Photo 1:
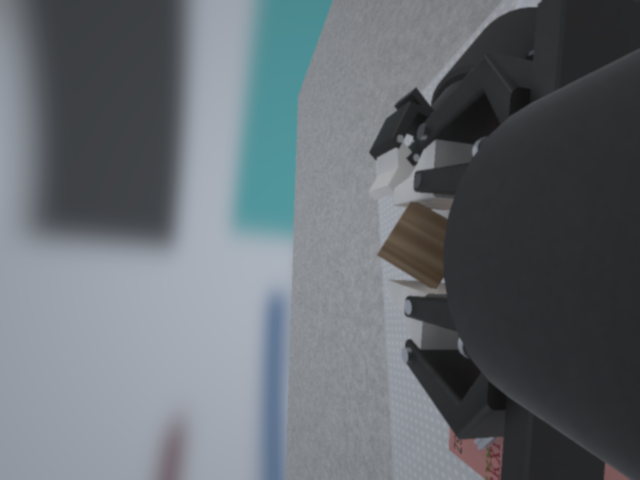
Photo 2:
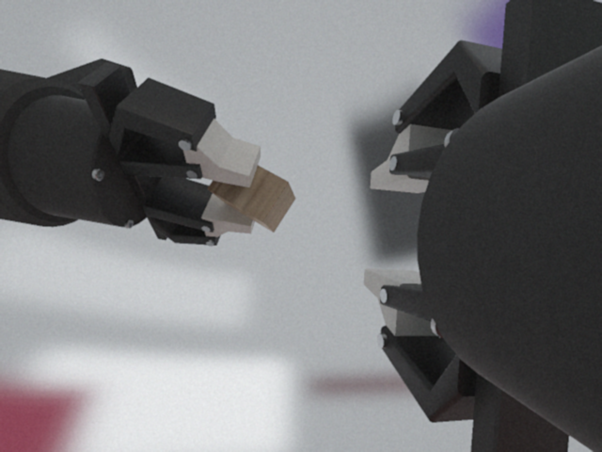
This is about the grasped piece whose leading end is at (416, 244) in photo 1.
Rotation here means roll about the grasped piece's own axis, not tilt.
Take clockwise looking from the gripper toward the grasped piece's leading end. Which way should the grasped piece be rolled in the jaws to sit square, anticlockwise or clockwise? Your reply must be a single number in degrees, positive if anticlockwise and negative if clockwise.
27.7
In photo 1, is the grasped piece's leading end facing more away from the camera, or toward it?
away
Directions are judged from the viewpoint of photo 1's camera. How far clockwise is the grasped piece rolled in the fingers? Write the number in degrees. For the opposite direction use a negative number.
27.7
